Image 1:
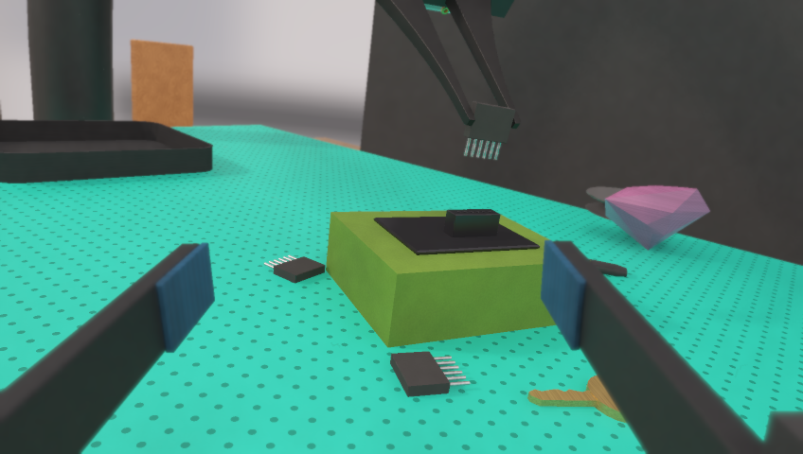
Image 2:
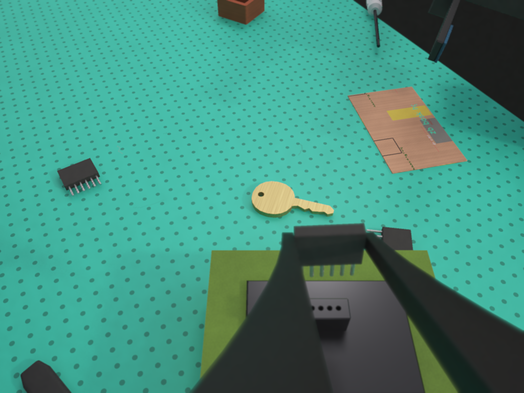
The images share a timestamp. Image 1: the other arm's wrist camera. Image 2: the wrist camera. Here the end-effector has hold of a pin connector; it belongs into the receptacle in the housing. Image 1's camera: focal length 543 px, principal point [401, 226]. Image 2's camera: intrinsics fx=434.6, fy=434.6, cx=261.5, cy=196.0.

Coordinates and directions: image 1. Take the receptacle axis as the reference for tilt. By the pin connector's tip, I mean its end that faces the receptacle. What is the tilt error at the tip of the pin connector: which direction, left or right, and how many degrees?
Left, 5°
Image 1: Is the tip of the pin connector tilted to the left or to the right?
The tip is tilted to the left.
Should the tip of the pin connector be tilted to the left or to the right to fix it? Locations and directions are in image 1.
The tip should be tilted to the right.
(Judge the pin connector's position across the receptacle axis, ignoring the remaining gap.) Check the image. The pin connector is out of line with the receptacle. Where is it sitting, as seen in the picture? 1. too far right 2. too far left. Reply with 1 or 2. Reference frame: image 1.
2
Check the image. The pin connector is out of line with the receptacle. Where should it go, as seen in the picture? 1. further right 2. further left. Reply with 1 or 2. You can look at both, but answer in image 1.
1
